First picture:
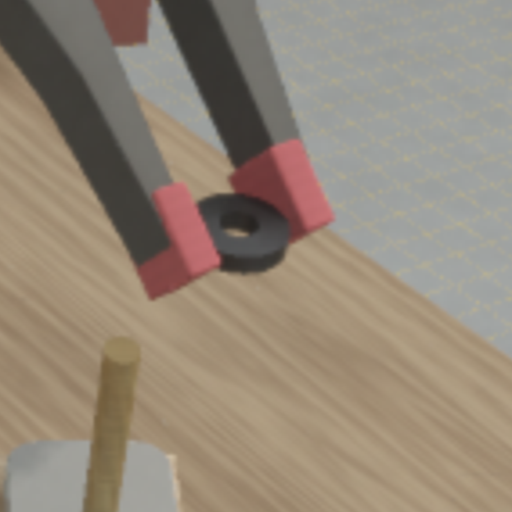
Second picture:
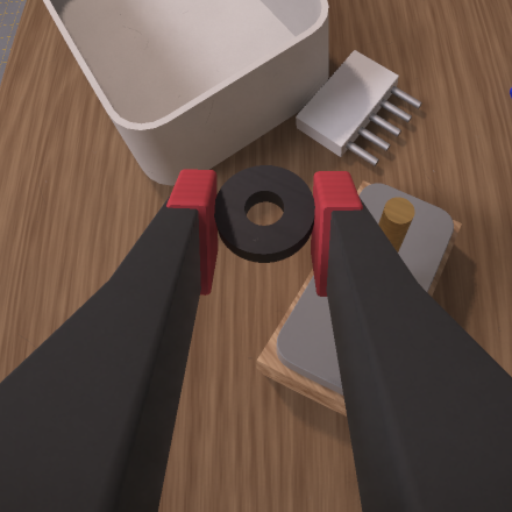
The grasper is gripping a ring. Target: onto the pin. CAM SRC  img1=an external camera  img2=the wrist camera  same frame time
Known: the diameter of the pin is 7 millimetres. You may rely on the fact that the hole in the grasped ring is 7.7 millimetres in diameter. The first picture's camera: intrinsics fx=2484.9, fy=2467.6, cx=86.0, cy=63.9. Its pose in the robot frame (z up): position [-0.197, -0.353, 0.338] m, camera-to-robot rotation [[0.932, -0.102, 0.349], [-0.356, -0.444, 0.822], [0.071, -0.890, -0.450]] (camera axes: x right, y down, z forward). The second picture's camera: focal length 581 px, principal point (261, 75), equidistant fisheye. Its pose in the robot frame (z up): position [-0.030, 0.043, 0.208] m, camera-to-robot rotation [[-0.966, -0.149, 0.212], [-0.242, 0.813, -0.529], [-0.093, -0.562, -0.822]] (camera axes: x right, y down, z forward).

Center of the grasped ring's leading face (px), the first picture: (235, 243)
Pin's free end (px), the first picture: (122, 349)
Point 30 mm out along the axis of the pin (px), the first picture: (139, 229)
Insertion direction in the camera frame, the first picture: [-0.09, 0.78, 0.62]
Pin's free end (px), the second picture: (399, 210)
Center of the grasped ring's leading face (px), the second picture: (265, 218)
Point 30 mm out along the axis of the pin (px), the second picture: (431, 123)
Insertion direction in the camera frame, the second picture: [-0.01, 0.70, 0.71]
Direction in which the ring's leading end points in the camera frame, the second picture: [0.05, 0.66, 0.75]
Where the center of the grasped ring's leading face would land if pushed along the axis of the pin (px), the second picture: (264, 237)
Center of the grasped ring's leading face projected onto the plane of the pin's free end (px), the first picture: (230, 274)

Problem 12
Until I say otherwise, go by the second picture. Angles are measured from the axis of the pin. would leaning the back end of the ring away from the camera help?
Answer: yes

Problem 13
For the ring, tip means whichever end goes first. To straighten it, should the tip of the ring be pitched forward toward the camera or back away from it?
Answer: The tip should be pitched forward toward the camera.

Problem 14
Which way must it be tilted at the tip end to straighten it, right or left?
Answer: left

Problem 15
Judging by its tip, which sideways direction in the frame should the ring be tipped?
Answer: Left

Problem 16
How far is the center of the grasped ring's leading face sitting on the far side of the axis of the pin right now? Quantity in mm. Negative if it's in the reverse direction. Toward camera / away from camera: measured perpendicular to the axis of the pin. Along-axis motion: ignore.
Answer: -13.7

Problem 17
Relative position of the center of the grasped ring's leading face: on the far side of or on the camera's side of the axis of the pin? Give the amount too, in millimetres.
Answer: 13.7 mm to the camera's side

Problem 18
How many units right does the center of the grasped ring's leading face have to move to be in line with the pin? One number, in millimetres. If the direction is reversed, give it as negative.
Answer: 27.1

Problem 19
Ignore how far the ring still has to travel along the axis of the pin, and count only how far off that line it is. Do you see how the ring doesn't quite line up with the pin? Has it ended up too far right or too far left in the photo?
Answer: It's ended up too far left.
